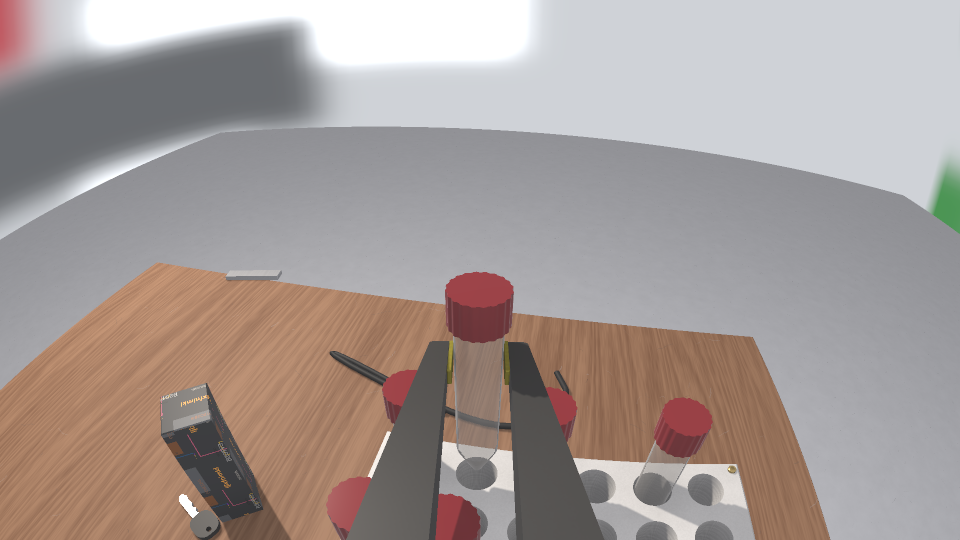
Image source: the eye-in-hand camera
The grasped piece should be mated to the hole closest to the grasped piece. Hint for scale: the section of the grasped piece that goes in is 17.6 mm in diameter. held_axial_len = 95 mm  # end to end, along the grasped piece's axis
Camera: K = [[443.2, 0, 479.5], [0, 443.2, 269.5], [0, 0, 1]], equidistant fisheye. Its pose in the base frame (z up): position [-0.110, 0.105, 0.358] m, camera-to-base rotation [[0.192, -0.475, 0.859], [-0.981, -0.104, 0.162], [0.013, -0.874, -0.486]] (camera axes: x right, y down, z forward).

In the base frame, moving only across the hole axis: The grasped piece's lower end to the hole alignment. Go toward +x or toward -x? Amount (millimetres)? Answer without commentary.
+x, 3.4 mm

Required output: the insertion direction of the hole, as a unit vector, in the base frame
[0.00, 0.00, -1.00]
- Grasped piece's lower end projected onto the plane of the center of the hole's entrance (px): (476, 478)

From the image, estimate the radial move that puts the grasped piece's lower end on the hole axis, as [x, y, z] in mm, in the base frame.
[3.4, 0.7, 0.0]

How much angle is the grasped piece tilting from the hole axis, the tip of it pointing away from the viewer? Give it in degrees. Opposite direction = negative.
0

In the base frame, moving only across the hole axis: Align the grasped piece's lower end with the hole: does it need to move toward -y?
No

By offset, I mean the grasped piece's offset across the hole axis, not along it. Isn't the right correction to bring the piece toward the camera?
No

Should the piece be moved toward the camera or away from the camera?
away from the camera
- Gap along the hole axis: 10.6 mm
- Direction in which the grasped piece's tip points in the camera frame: [-0.01, 0.87, 0.49]
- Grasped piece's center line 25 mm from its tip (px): (477, 431)
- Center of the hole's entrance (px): (476, 473)
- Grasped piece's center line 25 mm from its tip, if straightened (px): (477, 431)
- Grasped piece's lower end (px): (476, 466)
